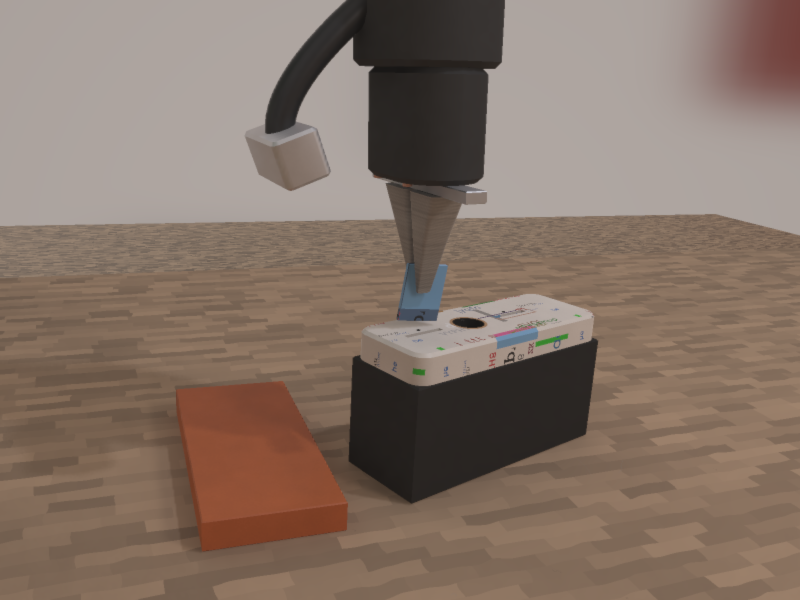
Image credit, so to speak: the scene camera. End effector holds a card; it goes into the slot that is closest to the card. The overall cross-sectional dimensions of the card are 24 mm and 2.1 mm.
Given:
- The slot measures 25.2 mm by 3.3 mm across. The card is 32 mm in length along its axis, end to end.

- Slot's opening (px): (423, 332)
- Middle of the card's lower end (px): (416, 320)
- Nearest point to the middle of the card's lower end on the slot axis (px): (424, 325)
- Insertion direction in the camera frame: [-0.05, 0.96, 0.28]
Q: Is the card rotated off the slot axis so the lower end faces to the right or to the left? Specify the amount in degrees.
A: 7° left
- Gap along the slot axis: 4 mm
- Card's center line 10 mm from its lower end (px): (420, 303)
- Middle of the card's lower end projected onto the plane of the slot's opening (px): (416, 327)
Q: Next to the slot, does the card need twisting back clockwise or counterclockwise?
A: counterclockwise
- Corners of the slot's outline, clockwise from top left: (403, 335), (439, 328), (443, 329), (407, 337)
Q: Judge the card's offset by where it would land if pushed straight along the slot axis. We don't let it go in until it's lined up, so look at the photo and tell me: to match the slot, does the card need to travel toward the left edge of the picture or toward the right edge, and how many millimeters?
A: Toward the right edge, 4 mm
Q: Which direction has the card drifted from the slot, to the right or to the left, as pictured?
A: It has drifted to the left.
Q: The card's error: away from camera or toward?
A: Away from the camera.
